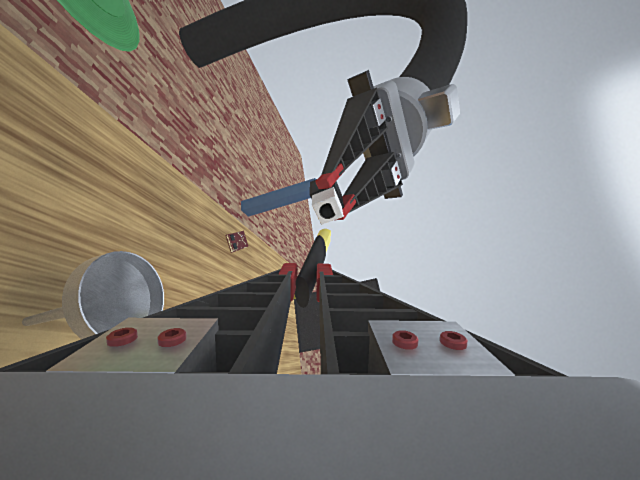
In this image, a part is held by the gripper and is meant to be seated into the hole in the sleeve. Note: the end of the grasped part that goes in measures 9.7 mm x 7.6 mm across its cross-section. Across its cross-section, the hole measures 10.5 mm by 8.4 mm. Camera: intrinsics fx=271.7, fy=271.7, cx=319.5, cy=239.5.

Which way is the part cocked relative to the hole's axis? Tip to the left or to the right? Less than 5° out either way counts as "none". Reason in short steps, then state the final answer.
Tip at [326, 234]
30 mm back along its center line: [311, 269]
If it were straight, that would be at [328, 265]
The difference has a component of 16.7 px to the left
At about 1.98 px/mm, that's 16.7 / 1.98 = 8.4 mm
Its rear end leans asin(8.4 / 30) = 16° that way, so its tip points to the right
Final answer: Right
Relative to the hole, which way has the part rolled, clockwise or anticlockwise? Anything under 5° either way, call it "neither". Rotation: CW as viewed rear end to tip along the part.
Clockwise
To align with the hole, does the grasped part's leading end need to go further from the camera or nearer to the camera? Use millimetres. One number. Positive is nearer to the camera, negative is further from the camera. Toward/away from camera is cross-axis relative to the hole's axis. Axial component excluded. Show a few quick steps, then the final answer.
Tip at [326, 234], hole at [327, 211]
Gap along the axis ≈ 21.2 mm
Pushed straight in, it lands at [325, 218]
Its miss has a component of 7.0 px further from the camera
Scale that way ≈ 1.37 px/mm
Offset = 7.0 / 1.37 = 5.1 mm
Final answer: 5.1
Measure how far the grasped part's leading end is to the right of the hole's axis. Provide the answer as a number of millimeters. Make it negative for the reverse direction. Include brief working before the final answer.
Tip at [326, 234], hole at [327, 211]
Gap along the axis ≈ 21.2 mm
Pushed straight in, it lands at [325, 218]
Its miss has a component of 2.8 px to the left
Scale that way ≈ 1.53 px/mm
Offset = 2.8 / 1.53 = 1.8 mm
Final answer: -1.8
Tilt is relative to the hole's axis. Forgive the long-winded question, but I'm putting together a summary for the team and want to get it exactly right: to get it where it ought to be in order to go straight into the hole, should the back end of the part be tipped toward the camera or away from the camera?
Toward
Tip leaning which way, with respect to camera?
Toward the camera.
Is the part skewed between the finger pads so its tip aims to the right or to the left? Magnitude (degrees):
Right, 16°
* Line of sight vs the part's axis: 40°
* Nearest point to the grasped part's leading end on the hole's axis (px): [329, 227]
